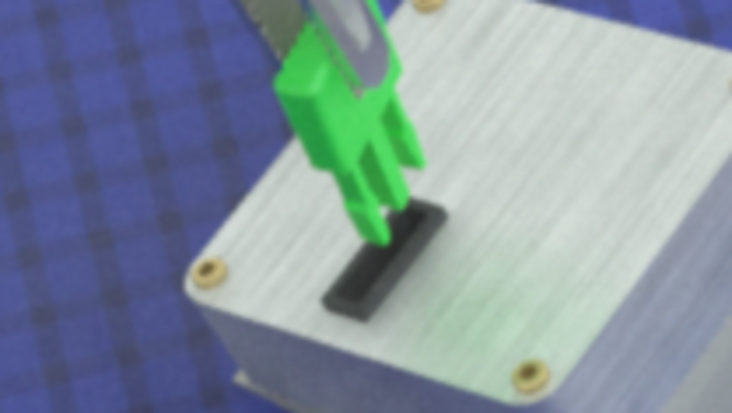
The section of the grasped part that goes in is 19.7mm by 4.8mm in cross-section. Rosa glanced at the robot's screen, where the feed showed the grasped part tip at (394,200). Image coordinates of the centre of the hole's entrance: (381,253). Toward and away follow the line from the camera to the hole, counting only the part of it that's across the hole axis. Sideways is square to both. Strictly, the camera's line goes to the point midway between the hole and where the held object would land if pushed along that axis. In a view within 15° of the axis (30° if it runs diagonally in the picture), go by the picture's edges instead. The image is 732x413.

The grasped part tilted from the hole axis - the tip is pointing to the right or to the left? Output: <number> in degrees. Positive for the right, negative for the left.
-5
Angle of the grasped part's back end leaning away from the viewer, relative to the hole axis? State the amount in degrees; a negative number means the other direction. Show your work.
If it were straight, the grasped part would be seen about 50° from end-on
It's seen about 40° from end-on
Its back end leans 50 - 40 = 10° toward the viewer, so its tip points away from the viewer
Answer: -10
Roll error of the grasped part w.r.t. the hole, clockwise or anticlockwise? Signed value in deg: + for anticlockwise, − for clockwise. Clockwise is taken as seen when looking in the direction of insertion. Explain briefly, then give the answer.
Across its tip, its midline runs from (381,197) to (406,203)
Matched to the hole, that would run from (382,195) to (405,205)
So it's rolled about 12° anticlockwise
Answer: 12
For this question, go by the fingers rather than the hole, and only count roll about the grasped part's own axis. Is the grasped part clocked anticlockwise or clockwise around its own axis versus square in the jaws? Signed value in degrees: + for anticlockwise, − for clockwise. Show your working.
Across its tip, its midline runs from (381,197) to (406,203)
Square in the fingers, that would run from (381,197) to (406,203)
So it's rolled about 0°
Answer: 0
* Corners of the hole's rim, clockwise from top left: (403,204), (430,212), (359,303), (333,295)
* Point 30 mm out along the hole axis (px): (306,136)
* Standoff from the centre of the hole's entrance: 8.9 mm
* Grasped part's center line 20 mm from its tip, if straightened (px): (344,120)
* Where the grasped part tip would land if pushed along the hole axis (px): (415,234)
